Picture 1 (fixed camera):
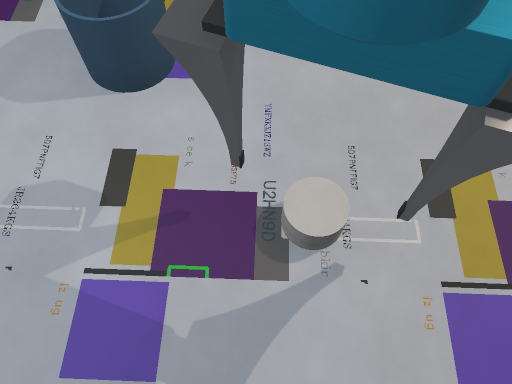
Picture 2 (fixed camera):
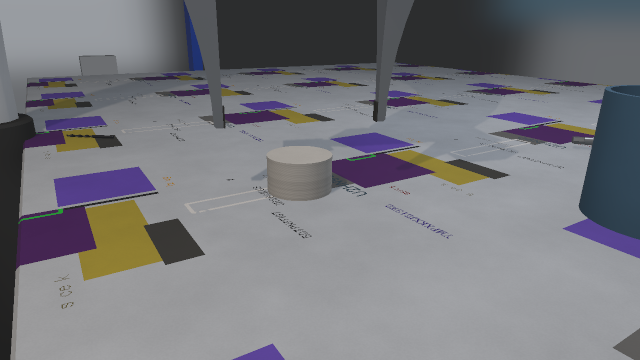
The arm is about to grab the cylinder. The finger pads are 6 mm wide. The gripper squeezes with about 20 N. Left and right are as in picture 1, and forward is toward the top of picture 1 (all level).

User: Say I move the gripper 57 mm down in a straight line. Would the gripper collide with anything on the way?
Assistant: Yes
